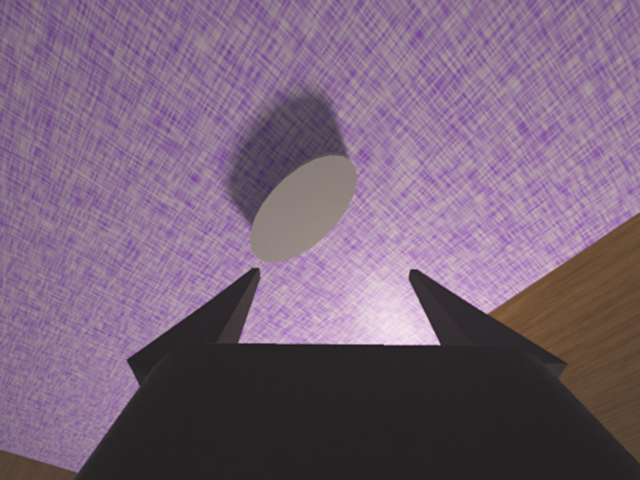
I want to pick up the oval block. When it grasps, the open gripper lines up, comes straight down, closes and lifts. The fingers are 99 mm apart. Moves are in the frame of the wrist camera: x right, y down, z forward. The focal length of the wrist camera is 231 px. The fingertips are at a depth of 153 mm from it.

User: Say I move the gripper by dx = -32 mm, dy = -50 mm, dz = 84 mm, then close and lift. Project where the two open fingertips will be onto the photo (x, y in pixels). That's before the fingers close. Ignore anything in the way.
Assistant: (250, 212) and (346, 213)

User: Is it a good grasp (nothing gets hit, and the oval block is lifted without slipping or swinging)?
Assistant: No
